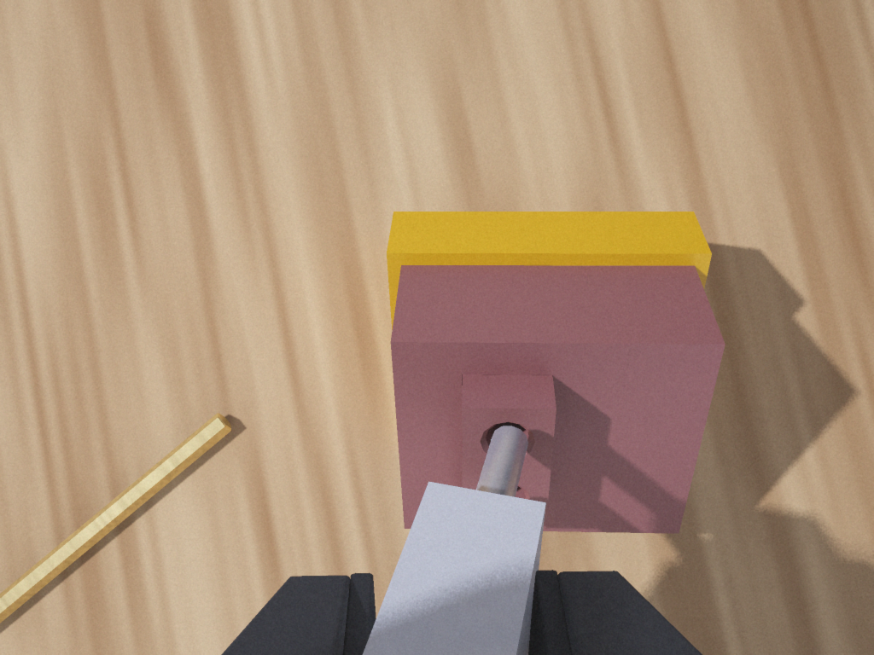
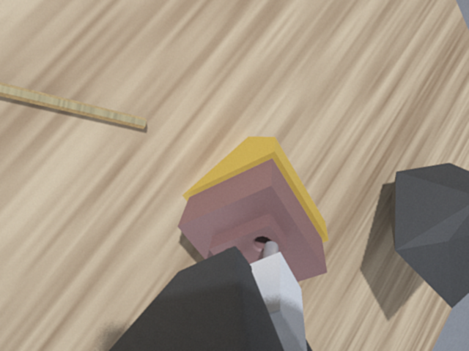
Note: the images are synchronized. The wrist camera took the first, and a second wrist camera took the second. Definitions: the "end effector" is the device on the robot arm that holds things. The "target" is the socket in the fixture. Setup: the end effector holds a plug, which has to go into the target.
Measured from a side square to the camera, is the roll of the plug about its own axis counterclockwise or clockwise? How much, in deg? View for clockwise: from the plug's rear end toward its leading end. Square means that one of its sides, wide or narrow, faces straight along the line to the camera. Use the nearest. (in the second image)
counterclockwise, 34°

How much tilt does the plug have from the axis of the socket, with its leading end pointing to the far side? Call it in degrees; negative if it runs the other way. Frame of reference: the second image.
13

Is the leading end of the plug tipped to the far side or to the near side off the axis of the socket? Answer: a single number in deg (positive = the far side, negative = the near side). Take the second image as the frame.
13

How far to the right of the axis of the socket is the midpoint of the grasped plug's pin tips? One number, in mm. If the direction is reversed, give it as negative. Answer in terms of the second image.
2.8

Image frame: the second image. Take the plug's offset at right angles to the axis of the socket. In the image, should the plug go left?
Yes

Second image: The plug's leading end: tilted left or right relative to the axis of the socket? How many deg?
right, 2°

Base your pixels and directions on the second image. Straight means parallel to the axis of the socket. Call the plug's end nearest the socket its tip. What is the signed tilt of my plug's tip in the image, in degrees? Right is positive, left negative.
2°

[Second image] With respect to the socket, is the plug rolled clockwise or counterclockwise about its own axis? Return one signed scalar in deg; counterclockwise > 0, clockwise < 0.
-1

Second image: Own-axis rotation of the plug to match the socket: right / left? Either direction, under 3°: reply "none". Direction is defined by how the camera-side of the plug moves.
none

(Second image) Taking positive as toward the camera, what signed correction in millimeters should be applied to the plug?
-1.9 mm

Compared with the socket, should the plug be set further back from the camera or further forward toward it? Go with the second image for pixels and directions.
Further back
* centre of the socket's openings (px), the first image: [506, 471]
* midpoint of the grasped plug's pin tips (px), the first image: [507, 475]
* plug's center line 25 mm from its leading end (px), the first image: [467, 625]
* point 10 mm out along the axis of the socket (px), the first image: [508, 529]
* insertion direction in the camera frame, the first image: [0.04, -0.61, 0.79]
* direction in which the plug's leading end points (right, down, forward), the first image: [0.24, -0.51, 0.83]
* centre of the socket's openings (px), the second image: [247, 249]
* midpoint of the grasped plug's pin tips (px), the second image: [255, 254]
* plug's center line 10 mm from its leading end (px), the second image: [252, 271]
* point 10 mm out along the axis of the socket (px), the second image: [244, 271]
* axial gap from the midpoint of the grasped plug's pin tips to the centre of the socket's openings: 3.7 mm
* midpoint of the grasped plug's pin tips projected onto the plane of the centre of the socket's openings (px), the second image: [255, 246]
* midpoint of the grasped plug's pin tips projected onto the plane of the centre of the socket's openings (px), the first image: [506, 455]

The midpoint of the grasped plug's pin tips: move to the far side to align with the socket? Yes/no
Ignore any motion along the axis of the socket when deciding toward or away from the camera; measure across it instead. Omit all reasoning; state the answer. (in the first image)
yes

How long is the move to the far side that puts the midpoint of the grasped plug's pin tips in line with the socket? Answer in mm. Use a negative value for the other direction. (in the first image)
3.4
